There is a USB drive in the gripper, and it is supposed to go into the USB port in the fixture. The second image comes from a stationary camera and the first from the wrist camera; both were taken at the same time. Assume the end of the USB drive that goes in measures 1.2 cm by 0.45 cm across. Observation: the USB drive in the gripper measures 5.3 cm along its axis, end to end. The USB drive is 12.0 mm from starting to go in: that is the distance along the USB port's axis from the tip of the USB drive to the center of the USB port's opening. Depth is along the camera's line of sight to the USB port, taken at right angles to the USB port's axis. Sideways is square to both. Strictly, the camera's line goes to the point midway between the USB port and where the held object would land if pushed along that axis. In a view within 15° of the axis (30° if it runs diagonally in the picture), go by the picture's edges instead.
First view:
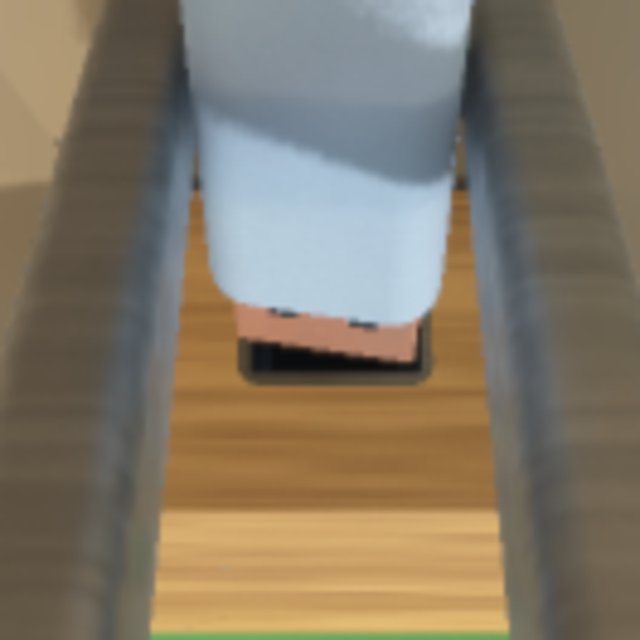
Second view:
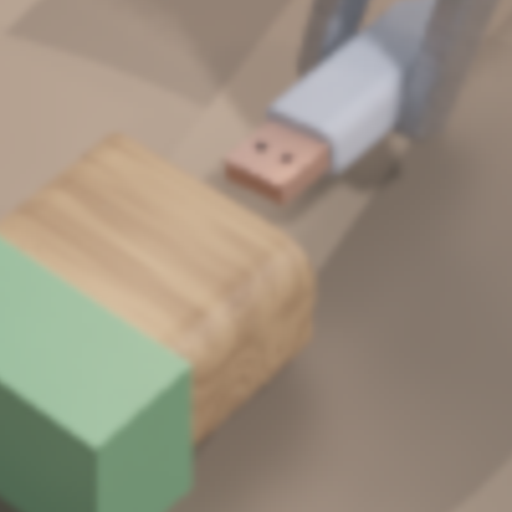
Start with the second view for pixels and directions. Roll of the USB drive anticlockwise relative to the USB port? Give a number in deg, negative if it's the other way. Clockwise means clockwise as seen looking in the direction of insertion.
-9
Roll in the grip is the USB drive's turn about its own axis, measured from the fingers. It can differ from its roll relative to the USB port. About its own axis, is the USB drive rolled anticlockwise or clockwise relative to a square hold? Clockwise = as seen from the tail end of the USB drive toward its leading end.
Clockwise
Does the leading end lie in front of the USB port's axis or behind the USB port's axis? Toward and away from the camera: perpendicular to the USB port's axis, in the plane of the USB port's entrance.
In front
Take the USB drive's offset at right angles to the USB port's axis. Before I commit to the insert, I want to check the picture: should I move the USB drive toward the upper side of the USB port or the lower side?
Move it toward the lower side in the picture.
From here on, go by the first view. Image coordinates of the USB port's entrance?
(335, 340)
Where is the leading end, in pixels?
(329, 319)
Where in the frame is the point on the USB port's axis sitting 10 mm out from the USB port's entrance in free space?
(335, 283)
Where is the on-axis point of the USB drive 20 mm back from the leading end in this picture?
(329, 185)
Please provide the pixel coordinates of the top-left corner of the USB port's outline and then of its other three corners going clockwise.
(250, 307), (420, 307), (422, 374), (248, 374)
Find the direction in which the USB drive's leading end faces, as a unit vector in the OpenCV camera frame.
[0.00, 0.61, 0.79]
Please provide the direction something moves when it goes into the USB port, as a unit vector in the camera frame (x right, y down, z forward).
[0.00, 0.61, 0.79]
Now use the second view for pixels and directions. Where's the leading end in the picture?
(252, 182)
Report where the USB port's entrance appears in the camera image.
(205, 240)
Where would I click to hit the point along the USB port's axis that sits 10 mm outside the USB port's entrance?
(246, 206)
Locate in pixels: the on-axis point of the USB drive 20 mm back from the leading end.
(331, 117)
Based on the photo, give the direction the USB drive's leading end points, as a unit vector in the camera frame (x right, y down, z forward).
[-0.72, 0.45, -0.53]
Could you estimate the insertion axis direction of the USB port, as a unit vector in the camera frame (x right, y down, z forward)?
[-0.72, 0.45, -0.53]
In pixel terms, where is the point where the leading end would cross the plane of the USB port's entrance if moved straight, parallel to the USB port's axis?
(203, 223)
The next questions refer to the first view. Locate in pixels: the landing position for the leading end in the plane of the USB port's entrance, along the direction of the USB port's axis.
(329, 386)
